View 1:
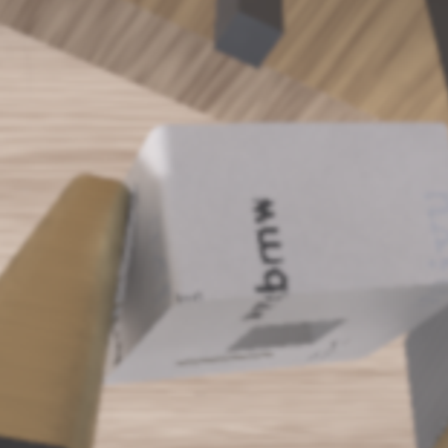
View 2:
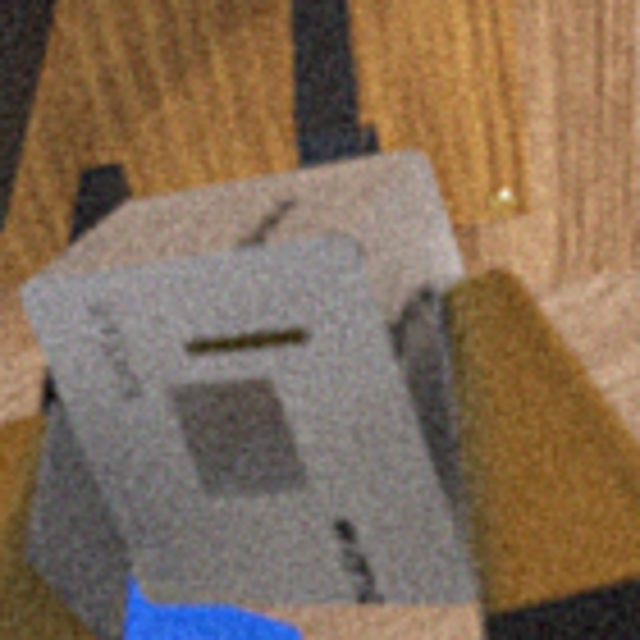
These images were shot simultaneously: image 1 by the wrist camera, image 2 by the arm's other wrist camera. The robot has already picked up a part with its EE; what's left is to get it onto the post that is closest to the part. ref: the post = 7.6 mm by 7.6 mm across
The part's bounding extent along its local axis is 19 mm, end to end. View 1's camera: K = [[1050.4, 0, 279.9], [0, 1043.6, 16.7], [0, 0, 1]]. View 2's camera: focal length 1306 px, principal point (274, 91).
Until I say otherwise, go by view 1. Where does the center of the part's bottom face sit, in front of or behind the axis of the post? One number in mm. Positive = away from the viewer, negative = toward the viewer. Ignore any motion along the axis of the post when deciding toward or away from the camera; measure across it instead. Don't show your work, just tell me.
1.9

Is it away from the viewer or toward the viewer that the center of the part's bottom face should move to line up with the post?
toward

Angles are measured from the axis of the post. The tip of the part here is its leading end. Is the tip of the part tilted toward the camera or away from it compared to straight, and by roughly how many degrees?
Toward the camera, 27°

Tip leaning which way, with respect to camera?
Toward the camera.

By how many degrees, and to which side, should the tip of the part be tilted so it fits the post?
9° to the right

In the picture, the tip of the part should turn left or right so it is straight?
right

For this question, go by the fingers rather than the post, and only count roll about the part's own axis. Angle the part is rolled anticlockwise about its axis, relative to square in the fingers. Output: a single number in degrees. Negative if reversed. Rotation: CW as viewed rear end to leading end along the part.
-4

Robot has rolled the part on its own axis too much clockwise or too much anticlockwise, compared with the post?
anticlockwise
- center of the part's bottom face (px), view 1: (260, 182)
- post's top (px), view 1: (248, 41)
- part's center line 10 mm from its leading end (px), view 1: (272, 260)
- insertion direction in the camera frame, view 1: [-0.02, -0.55, 0.84]
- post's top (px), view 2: (331, 160)
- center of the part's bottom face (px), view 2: (317, 334)
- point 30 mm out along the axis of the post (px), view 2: (343, 353)
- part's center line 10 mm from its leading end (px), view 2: (278, 386)
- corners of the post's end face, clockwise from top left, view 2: (294, 141), (358, 131), (367, 180), (305, 189)
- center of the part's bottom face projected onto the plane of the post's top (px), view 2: (310, 158)
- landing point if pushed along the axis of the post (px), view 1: (259, 52)
